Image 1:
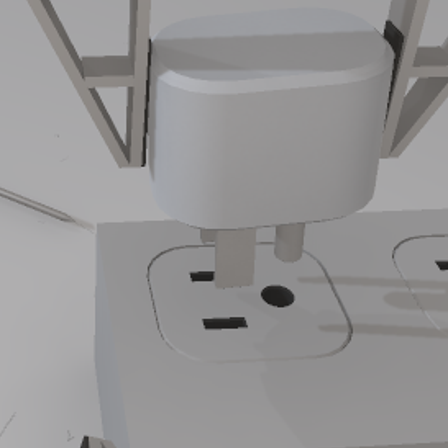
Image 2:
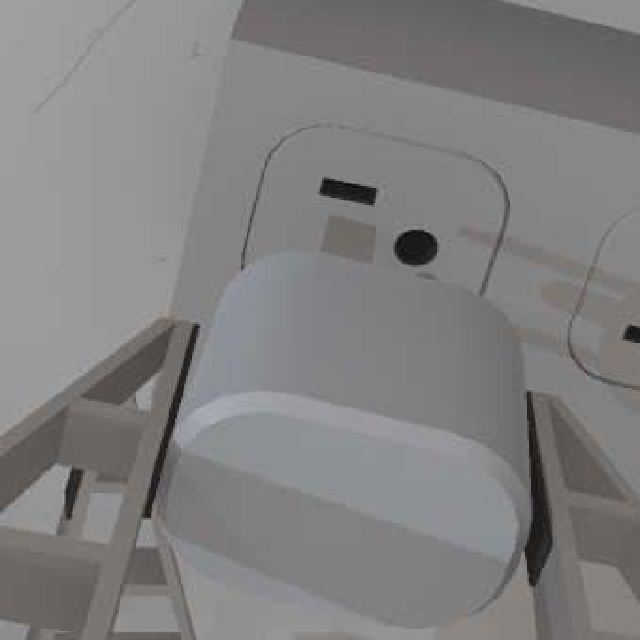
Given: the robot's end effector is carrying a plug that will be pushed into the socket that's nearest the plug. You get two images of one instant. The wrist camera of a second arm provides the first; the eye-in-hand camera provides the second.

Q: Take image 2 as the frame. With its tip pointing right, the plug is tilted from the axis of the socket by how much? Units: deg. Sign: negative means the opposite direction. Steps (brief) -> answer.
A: Tip at (379, 274)
30 mm back along its center line: (354, 437)
If it were straight, that would be at (373, 442)
The difference has a component of 19.5 px left
At about 9.57 px/mm, that's 19.5 / 9.57 = 2.0 mm
Its tail end leans asin(2.0 / 30) = 4° that way, so its tip points right
Final answer: 4
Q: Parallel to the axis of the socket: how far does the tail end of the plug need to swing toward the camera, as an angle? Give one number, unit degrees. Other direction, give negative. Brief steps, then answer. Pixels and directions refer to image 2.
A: If it were straight, the plug would be seen about 35° from end-on
It's seen about 34° from end-on
Its tail end leans 35 - 34 = 1° toward the camera, so its tip points away from the camera
Final answer: -1
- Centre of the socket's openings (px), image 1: (245, 297)
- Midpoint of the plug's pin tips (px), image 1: (254, 259)
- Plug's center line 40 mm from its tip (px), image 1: (266, 52)
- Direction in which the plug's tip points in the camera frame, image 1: [0.07, 0.83, 0.55]
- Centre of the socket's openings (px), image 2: (374, 239)
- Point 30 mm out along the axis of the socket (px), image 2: (368, 388)
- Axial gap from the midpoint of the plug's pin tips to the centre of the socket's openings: 8.5 mm
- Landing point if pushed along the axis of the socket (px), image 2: (380, 237)
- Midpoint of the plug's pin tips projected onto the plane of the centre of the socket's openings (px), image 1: (249, 295)
